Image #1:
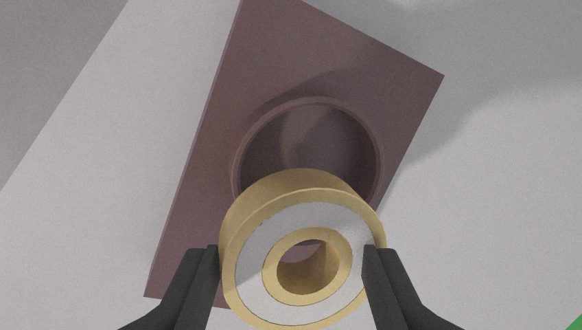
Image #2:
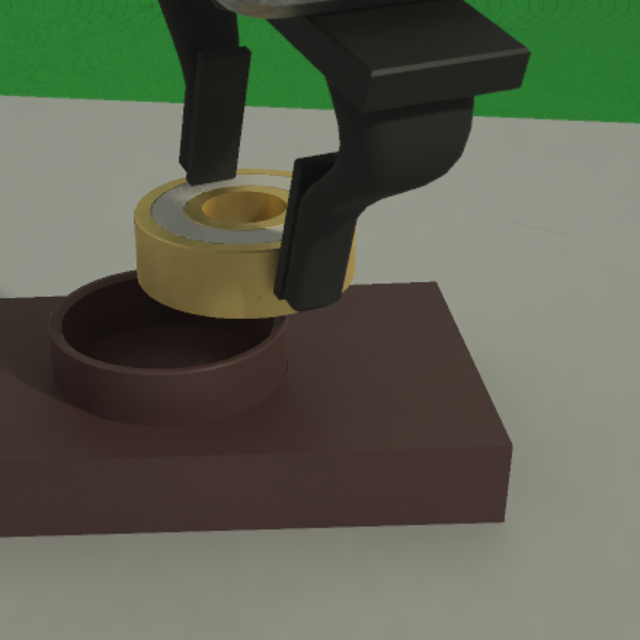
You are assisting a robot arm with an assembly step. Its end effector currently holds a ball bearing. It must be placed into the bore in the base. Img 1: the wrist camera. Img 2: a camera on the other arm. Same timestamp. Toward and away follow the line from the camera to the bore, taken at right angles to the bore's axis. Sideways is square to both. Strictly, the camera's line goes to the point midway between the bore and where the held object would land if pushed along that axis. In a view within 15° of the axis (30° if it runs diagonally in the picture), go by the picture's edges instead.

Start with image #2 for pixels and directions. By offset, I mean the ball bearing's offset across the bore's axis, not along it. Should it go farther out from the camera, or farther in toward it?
Farther out from the camera, 1 mm.

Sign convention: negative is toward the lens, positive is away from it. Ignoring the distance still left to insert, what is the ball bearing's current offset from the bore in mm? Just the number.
-1

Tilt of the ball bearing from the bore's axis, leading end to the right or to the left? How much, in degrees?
0.1° right
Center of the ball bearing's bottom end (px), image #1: [295, 238]
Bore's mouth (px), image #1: [312, 177]
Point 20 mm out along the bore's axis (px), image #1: [338, 210]
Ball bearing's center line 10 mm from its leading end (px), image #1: [305, 261]
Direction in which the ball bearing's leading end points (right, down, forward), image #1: [-0.23, -0.33, 0.91]
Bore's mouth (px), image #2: [167, 314]
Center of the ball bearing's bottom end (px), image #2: [245, 269]
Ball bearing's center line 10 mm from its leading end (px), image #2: [244, 219]
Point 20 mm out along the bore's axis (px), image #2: [162, 216]
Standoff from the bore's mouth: 10 mm
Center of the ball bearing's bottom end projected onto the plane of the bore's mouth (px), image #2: [245, 316]
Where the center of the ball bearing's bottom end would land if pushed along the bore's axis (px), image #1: [287, 220]
